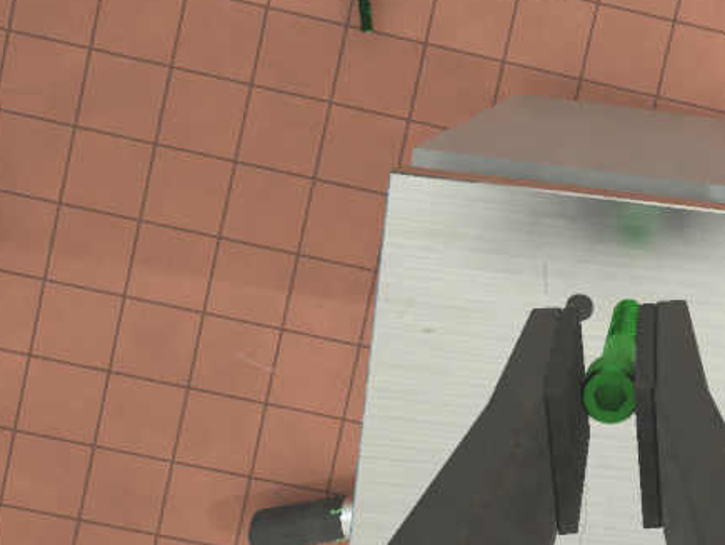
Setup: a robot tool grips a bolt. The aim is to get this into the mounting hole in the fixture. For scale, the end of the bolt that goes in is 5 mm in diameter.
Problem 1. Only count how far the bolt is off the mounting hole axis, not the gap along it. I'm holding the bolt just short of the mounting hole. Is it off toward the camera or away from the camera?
It's off toward the camera.
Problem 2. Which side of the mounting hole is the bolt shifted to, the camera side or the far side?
The camera side, 8.5 mm.
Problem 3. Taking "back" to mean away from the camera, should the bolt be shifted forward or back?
back
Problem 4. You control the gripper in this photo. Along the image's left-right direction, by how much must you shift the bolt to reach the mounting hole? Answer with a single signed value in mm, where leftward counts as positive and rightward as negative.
+8.5 mm
